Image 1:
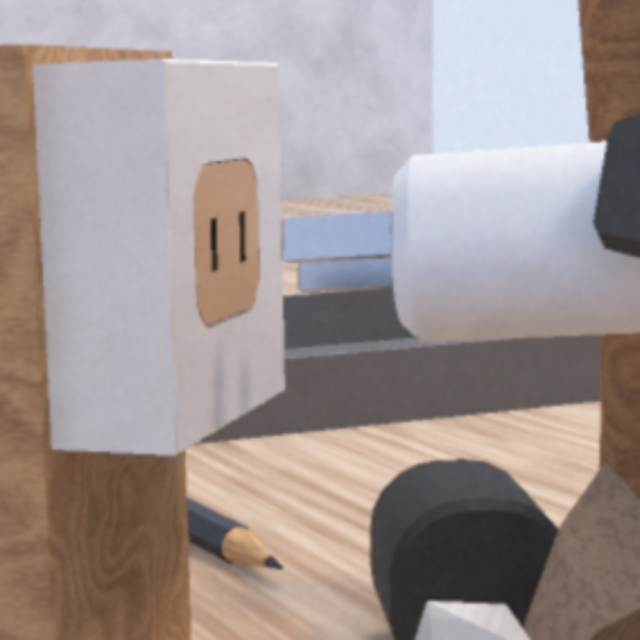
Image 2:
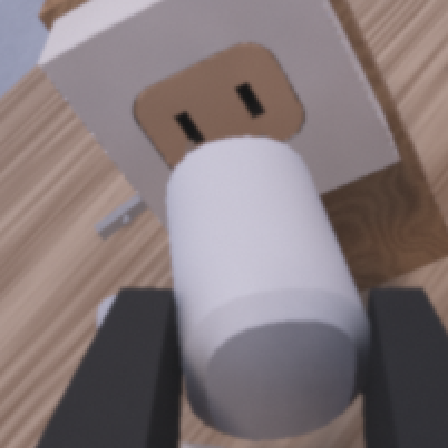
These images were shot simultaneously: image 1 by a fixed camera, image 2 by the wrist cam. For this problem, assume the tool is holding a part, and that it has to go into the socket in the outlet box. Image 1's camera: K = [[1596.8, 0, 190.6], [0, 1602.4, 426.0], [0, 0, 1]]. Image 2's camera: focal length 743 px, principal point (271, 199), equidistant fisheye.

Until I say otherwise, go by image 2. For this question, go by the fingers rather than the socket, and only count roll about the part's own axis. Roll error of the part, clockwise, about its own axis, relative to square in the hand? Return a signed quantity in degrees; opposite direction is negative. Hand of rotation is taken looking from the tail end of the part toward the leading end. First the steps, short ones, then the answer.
Across its leading end, its midline runs from (186, 156) to (266, 148)
Square in the fingers, that would run from (186, 155) to (266, 149)
So it's rolled about 1° counterclockwise
Answer: -1
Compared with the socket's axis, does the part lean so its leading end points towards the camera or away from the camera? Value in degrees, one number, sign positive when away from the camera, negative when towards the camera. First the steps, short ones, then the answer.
Leading end at (226, 152)
50 mm back along its center line: (274, 352)
If it were straight, that would be at (240, 380)
The difference has a component of 23.1 px towards the camera
At about 4.93 px/mm, that's 23.1 / 4.93 = 4.7 mm
Its tail end leans asin(4.7 / 50) = 5° that way, so its leading end points away from the camera
Answer: 5
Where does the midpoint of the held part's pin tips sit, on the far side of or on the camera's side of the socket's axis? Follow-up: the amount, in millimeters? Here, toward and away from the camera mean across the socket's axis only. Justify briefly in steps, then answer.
Image 2: leading end at (226, 152), socket at (219, 114)
Image 1: leading end at (290, 256), socket at (228, 240)
Let g be the gap along the axis, d the offset away from image 2's camera, and s the offset to the right in image 2
s ≈ 1.0 mm
In image 2 it looks 6.7 mm out along the axis: 0.53 g + 0.85 d - 0.01 s = 6.7
In image 1 it looks 8.9 mm out along the axis: 0.94 g - 0.12 d + 0.31 s = 8.9
Solving: g = 9.4 mm, d = 2.0 mm
Answer: far side, 2.0 mm
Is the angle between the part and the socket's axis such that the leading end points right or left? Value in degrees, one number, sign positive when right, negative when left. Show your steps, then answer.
Leading end at (226, 152)
50 mm back along its center line: (274, 352)
If it were straight, that would be at (240, 380)
The difference has a component of 34.6 px right
At about 8.06 px/mm, that's 34.6 / 8.06 = 4.3 mm
Its tail end leans asin(4.3 / 50) = 5° that way, so its leading end points left
Answer: -5
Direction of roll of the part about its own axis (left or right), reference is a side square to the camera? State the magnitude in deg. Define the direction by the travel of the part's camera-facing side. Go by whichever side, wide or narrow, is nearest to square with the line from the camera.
right, 9°
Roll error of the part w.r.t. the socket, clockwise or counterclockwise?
clockwise
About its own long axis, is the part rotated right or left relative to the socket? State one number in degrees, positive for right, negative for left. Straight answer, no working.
26
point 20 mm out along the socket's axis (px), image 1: (361, 240)
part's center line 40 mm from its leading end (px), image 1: (574, 240)
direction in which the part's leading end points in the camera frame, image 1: [-0.97, 0.03, 0.25]
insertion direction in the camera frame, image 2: [-0.08, -0.62, 0.78]
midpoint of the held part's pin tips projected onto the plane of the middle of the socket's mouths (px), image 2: (225, 123)
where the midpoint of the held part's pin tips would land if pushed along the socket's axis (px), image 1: (228, 256)
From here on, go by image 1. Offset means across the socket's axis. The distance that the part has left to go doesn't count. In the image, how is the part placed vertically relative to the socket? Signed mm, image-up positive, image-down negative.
-2.3 mm
